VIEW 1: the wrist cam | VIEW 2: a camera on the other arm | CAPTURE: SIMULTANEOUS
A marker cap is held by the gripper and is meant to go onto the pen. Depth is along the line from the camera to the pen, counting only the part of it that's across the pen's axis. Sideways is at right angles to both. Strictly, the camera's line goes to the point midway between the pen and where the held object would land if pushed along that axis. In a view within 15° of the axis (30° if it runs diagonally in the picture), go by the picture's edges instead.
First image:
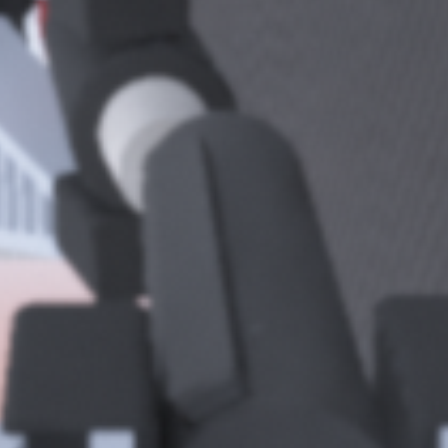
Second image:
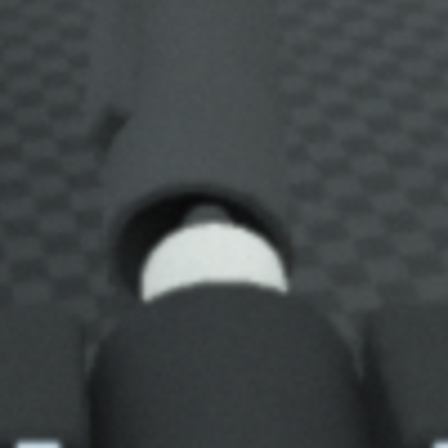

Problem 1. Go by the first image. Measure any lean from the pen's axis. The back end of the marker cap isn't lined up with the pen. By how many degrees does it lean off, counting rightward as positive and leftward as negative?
-6°

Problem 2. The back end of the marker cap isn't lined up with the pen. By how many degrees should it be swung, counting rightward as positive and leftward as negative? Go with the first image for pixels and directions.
+6°

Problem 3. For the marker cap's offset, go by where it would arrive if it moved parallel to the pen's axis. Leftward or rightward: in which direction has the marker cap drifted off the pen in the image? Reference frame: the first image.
Rightward
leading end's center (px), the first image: (223, 188)
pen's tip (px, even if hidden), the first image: (182, 195)
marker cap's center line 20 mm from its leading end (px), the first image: (239, 276)
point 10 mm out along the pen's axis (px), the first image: (198, 232)
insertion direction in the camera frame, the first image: [-0.08, -0.12, 0.99]
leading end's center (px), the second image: (196, 258)
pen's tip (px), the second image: (207, 224)
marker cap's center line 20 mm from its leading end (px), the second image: (196, 115)
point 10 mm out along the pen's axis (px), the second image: (201, 159)
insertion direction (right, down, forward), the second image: [-0.04, 0.38, -0.92]
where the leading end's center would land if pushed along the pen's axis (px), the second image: (196, 264)
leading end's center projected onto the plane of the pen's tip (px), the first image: (221, 185)

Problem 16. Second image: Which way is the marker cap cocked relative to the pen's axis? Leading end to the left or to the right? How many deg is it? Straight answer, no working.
left, 3°

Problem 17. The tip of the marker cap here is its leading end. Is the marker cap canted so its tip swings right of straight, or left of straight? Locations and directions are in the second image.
Left

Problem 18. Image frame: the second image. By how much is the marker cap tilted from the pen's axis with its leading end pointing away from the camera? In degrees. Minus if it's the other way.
6

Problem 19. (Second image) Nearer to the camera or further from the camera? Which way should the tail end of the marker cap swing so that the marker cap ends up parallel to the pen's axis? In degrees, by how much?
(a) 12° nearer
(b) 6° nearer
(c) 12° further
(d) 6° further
d
